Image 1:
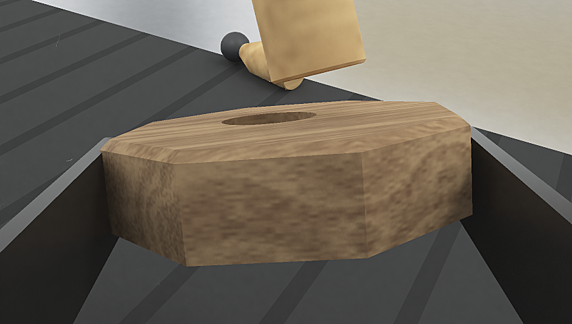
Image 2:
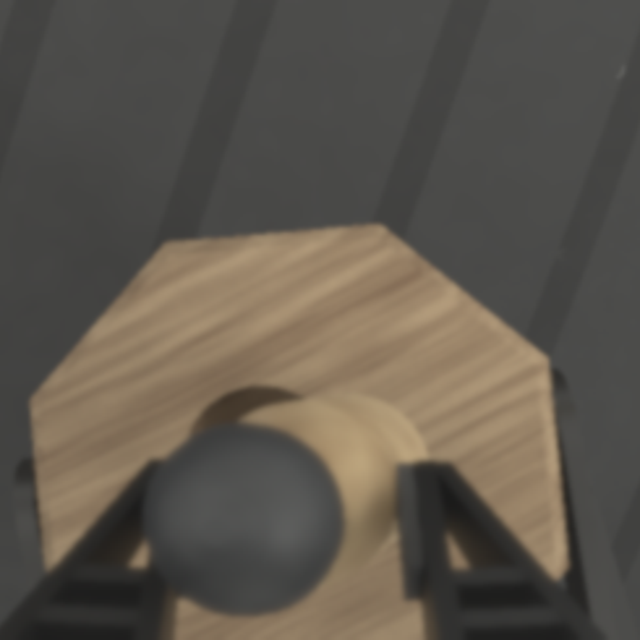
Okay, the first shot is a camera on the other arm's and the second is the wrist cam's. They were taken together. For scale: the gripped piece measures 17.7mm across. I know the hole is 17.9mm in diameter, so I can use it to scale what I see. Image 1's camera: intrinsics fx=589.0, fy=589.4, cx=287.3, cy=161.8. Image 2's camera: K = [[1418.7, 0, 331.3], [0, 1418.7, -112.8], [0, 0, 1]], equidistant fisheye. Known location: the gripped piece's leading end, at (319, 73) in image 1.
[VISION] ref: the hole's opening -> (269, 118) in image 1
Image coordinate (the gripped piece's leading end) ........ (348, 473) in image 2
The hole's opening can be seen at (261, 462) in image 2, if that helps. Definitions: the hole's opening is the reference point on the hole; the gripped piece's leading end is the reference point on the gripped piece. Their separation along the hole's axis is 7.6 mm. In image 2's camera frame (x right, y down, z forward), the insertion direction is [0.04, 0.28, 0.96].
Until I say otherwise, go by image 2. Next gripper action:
Tilt the gripped piece's back end 9 degrees right, pivoting on its leading end. Move the gripped piece 10.1 mm left. Then push it straight in.
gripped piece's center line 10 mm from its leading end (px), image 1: (306, 18)
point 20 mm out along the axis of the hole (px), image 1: (259, 8)
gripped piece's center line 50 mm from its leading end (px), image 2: (218, 531)
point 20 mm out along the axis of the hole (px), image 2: (243, 484)
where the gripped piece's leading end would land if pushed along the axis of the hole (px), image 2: (350, 465)
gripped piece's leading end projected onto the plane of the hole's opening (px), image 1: (322, 115)
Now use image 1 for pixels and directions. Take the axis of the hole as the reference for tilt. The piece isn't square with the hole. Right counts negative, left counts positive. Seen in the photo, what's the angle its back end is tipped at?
9°
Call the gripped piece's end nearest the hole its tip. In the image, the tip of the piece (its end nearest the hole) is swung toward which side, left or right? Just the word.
right
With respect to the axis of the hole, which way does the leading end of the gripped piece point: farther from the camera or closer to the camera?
closer
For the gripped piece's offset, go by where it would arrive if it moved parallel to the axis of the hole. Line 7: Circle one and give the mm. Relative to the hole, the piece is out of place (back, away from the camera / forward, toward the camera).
Forward, toward the camera, 2.0 mm
